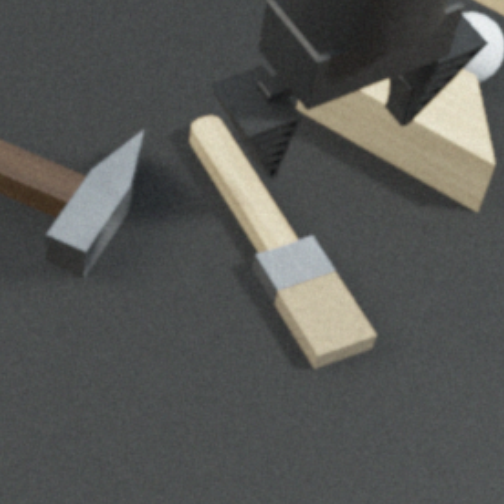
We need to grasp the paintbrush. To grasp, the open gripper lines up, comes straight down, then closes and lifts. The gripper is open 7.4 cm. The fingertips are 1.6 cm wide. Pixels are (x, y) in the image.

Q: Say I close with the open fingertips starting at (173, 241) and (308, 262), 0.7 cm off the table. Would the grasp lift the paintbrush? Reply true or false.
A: false
